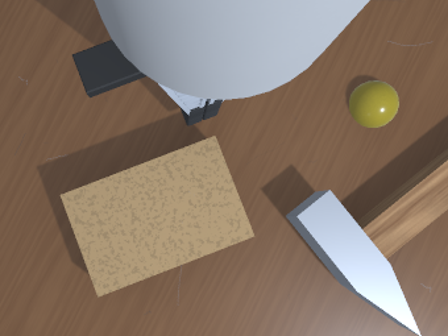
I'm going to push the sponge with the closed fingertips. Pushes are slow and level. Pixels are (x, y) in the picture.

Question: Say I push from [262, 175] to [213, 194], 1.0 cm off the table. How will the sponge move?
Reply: It slides along with almost no turn.
